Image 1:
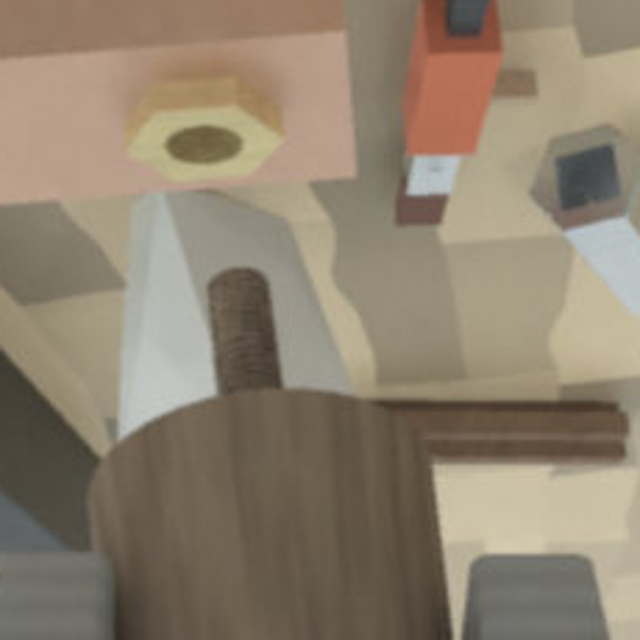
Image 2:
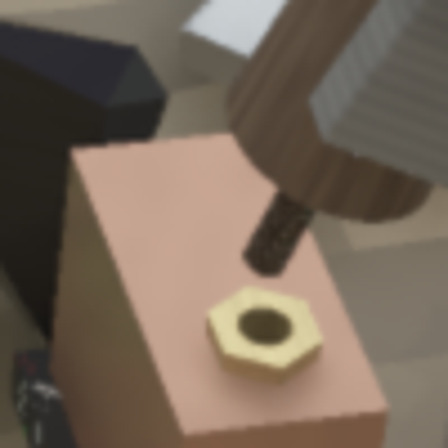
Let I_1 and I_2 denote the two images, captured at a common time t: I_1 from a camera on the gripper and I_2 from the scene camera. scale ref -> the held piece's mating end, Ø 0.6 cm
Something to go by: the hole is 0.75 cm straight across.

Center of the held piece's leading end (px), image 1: (237, 286)
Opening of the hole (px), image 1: (204, 145)
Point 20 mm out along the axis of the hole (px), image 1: (209, 341)
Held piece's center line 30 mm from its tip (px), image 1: (271, 575)
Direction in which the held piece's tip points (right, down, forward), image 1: [-0.09, -0.70, 0.70]
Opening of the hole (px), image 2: (265, 326)
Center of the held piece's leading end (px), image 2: (262, 262)
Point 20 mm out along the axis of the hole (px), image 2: (280, 210)
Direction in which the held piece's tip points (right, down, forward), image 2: [-0.32, 0.78, 0.54]
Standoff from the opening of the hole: 13.7 mm
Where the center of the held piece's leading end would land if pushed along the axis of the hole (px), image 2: (252, 341)
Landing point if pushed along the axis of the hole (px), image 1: (233, 156)

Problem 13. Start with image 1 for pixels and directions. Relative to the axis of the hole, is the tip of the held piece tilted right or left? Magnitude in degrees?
Left, 3°

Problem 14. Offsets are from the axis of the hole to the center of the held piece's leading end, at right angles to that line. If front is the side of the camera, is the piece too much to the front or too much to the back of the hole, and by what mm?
Too much to the back, 2.2 mm.

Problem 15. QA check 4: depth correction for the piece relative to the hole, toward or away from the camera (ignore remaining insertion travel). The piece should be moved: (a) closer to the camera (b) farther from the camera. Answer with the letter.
a

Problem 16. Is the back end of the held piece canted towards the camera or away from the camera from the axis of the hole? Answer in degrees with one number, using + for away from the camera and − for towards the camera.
-16

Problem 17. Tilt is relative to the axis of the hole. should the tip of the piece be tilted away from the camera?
no

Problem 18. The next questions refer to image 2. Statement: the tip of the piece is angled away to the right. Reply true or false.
false

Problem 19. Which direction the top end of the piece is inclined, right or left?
It is inclined to the right.
